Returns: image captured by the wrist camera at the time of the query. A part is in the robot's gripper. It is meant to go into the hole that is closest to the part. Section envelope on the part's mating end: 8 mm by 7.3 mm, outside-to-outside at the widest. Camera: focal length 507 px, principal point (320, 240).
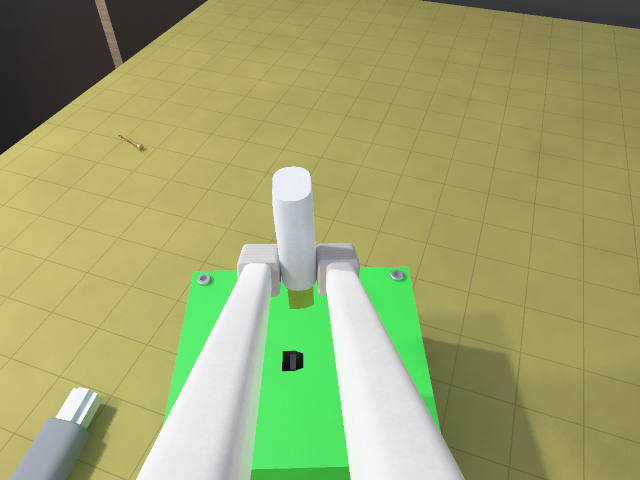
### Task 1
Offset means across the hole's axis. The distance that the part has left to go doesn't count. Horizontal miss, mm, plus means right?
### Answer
4.2 mm

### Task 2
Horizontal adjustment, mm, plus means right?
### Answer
-4.2 mm

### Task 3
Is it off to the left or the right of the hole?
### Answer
right

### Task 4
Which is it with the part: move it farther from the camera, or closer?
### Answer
Move it farther from the camera, 3.6 mm.

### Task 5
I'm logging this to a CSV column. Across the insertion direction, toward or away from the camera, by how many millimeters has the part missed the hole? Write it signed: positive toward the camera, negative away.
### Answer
3.6

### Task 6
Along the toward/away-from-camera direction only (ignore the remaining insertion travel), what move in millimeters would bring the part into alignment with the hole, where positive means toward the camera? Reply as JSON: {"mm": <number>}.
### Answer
{"mm": -3.6}

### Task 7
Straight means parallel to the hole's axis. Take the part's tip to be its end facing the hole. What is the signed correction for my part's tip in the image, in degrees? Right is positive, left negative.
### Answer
-2°

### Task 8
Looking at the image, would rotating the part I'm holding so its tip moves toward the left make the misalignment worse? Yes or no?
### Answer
No

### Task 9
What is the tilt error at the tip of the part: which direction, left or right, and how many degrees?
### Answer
Right, 2°
